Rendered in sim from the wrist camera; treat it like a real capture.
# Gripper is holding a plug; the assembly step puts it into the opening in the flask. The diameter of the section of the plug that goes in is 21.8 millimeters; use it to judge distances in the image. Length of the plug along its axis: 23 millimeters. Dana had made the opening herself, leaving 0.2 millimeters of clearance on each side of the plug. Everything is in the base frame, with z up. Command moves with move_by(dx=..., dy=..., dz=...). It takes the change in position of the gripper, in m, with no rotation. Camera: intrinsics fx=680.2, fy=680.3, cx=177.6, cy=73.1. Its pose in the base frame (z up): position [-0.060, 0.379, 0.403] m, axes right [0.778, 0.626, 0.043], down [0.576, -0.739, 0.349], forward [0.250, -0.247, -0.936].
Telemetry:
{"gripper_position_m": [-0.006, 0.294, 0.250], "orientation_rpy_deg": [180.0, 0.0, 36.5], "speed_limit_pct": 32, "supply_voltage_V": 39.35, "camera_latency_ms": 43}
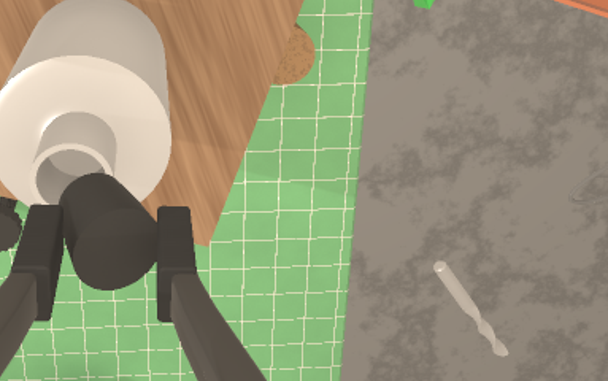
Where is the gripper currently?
[-0.006, 0.294, 0.250]
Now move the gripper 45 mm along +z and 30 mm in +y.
move_by(dx=0.000, dy=0.030, dz=0.045)
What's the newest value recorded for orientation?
[180.0, 0.0, 36.5]
